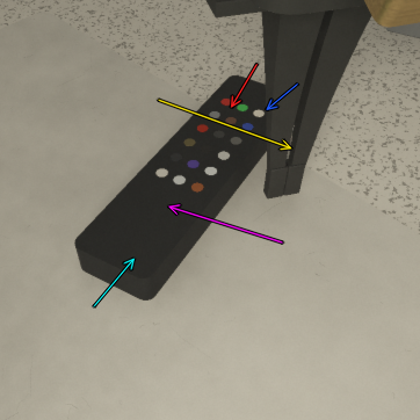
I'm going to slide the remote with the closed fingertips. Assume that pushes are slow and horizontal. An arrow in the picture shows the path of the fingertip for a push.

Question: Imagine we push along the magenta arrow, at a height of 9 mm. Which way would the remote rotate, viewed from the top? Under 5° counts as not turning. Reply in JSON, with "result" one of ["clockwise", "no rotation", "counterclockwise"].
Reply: {"result": "clockwise"}
